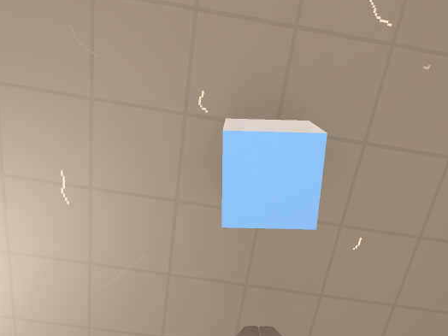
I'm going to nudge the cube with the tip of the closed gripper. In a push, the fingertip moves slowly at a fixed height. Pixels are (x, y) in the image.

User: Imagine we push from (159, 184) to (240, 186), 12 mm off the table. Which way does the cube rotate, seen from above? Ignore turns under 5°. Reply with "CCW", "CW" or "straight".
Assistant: CCW
